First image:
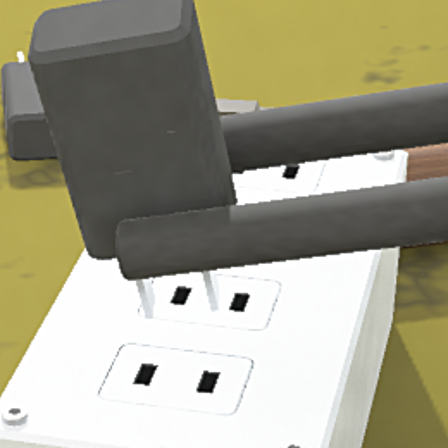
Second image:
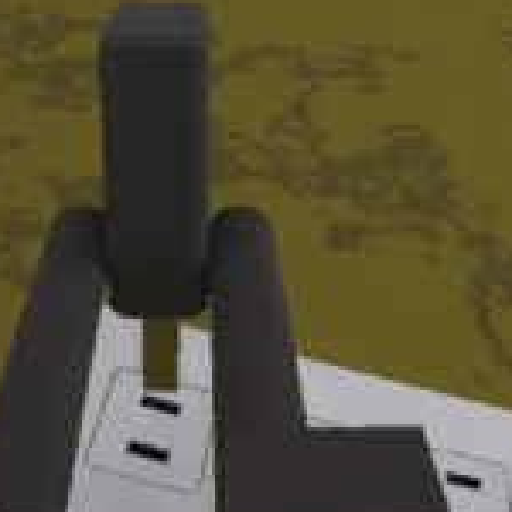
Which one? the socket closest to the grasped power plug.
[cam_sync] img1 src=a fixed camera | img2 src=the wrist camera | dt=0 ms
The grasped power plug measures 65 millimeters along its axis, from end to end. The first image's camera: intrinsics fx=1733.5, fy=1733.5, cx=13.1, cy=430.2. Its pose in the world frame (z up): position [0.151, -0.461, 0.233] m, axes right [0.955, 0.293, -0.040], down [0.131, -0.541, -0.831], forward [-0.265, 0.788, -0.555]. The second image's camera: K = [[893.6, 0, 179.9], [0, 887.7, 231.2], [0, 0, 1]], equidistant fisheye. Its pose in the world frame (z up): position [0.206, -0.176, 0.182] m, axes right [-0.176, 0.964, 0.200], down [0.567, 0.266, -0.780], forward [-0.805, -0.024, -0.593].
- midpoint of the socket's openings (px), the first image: (176, 378)
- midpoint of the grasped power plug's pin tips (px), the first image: (183, 305)
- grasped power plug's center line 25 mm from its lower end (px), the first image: (156, 204)
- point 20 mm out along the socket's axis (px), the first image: (177, 290)
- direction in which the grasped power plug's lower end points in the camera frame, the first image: [0.26, 0.69, 0.67]
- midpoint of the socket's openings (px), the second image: (154, 427)
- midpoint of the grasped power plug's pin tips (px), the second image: (162, 370)
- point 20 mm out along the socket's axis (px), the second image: (174, 359)
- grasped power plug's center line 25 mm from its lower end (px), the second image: (160, 249)
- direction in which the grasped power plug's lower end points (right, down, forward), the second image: [0.00, 0.90, 0.43]
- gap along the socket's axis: 17.6 mm
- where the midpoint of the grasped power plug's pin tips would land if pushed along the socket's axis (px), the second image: (145, 431)
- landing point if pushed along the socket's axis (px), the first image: (182, 383)
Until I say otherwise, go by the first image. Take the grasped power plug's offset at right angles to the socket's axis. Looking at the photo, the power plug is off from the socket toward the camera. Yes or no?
Yes
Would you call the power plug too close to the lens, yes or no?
Yes
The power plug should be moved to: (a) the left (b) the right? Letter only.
a
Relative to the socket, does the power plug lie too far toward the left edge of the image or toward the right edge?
It lies too far toward the right edge.
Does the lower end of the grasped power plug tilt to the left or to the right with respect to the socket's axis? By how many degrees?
right, 11.9°
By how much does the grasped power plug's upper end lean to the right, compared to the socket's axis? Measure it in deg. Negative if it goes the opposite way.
-11.9
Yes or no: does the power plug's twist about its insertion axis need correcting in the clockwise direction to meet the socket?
Yes
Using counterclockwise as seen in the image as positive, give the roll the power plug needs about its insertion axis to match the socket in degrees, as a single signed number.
-8.4
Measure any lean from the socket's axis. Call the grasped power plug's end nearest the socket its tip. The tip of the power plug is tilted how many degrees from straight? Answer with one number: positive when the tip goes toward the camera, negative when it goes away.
-11.4°
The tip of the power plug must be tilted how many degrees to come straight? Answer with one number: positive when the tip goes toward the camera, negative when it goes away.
+11.4°
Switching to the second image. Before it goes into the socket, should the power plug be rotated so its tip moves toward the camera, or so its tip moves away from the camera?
It should be rotated so its tip moves away from the camera.
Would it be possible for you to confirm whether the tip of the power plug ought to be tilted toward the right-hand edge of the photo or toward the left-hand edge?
It ought to be tilted toward the left-hand edge.
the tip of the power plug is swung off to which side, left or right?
right
